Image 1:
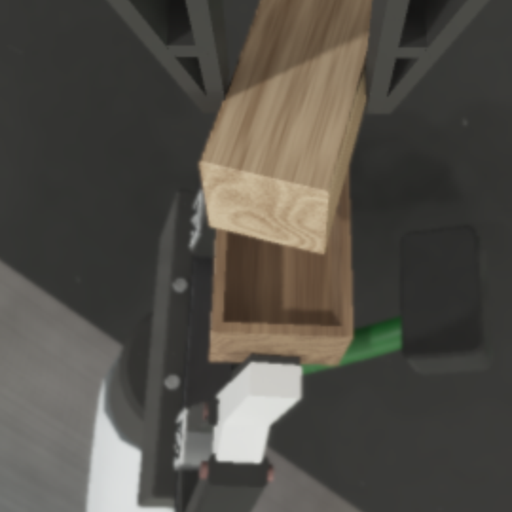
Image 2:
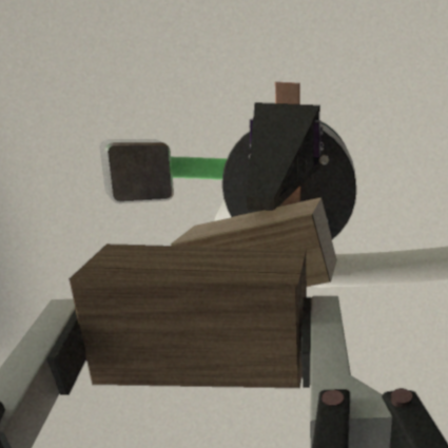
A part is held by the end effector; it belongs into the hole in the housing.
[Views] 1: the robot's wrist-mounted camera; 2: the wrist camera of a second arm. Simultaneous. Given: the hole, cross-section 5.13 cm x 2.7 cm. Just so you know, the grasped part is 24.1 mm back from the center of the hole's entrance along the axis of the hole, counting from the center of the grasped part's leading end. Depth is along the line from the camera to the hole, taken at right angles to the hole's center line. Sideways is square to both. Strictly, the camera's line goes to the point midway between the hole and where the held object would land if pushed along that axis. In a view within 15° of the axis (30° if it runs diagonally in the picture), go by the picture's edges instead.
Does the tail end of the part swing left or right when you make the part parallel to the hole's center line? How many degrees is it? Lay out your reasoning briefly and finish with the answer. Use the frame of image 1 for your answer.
Leading end at [297, 143]
20 mm back along its center line: [297, 91]
If it were straight, that would be at [307, 95]
The difference has a component of 10.6 px left
At about 4.99 px/mm, that's 10.6 / 4.99 = 2.1 mm
Its tail end leans asin(2.1 / 20) = 6° that way, so its leading end points right
Answer: Right, 6 degrees
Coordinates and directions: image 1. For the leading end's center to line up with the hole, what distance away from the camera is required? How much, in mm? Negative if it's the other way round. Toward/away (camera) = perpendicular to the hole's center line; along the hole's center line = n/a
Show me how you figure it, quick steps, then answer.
Image 1: leading end at [297, 143], hole at [284, 219]
Image 2: leading end at [251, 263], hole at [212, 296]
Let g be the gap along the axis, d the offset away from image 1's camera, and s the offset to the right in image 1
s ≈ -1.0 mm
In image 1 it looks 16.8 mm out along the axis: 0.42 g + 0.91 d = 16.8
In image 2 it looks 6.4 mm across the axis (right is positive): 0.77 d - 0.63 s = 6.4
Solving: g = 23.8 mm, d = 7.5 mm
Answer: -7.5
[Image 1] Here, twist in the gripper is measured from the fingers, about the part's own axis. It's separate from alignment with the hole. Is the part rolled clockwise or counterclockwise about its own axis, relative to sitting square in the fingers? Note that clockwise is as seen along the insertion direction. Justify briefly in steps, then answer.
Across its leading end, its midline runs from [245, 131] to [349, 155]
Square in the fingers, that would run from [243, 143] to [350, 143]
So it's rolled about 15° clockwise
Answer: Clockwise
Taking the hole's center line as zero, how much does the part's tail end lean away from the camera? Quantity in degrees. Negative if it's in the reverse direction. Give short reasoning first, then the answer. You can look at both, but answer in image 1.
If it were straight, the part would be seen about 29° from end-on
It's seen about 31° from end-on
Its tail end leans 31 - 29 = 2° farther from the camera, so its leading end points closer to the camera
Answer: 2
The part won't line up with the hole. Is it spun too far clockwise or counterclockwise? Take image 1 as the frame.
It's spun 15° too far clockwise.
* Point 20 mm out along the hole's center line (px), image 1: [292, 182]
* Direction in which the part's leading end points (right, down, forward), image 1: [-0.01, 0.53, 0.85]
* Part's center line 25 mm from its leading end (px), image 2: [266, 243]
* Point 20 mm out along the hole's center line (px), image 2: [226, 269]
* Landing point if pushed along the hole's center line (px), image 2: [237, 295]
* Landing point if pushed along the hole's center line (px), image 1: [286, 191]
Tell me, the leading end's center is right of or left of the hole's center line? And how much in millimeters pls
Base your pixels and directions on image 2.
Right, 6.6 mm
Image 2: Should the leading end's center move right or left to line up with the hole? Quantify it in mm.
Left, 6.6 mm
